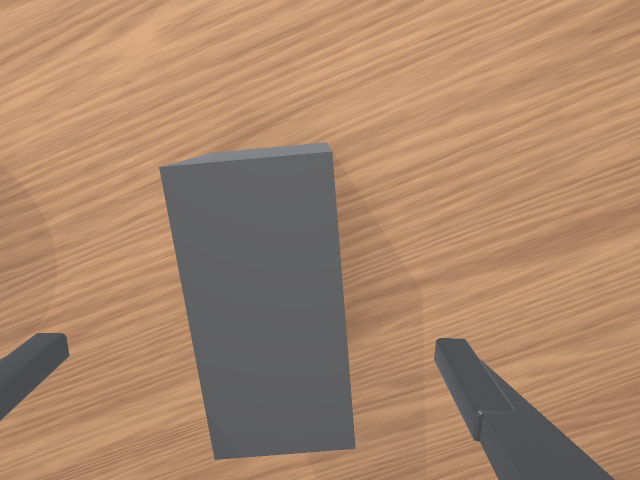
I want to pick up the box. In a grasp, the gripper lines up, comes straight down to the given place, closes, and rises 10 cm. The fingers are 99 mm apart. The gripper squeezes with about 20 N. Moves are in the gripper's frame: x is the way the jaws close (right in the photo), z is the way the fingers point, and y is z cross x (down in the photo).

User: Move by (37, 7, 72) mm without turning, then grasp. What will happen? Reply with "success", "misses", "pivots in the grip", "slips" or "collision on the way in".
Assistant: collision on the way in
